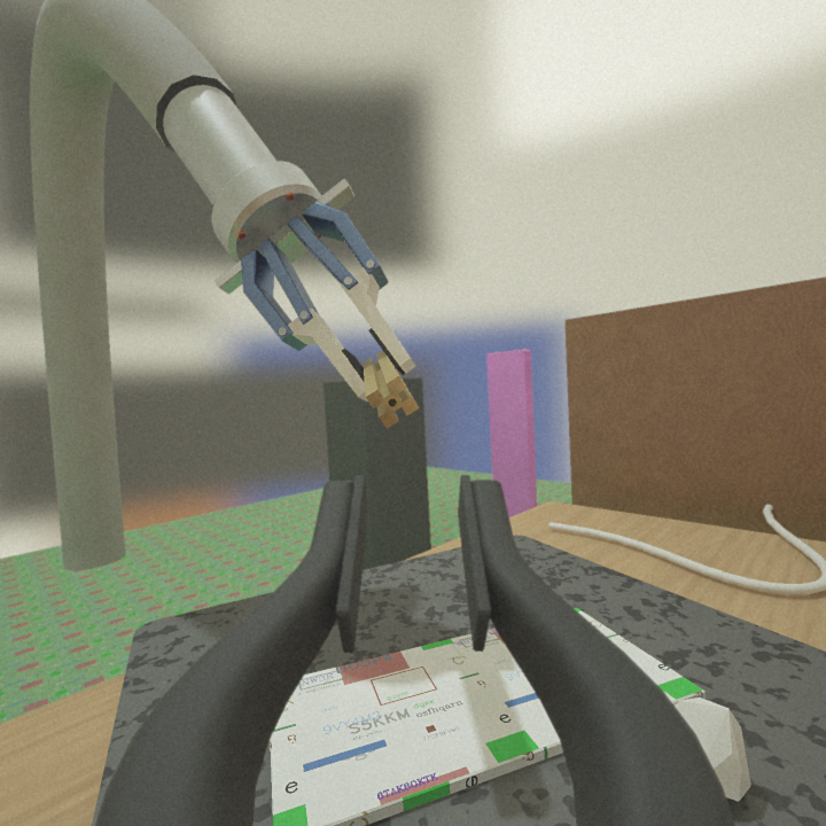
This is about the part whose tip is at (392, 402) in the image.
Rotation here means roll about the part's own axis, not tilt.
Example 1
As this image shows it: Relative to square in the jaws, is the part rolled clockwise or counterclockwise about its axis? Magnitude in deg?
Clockwise, 4 degrees
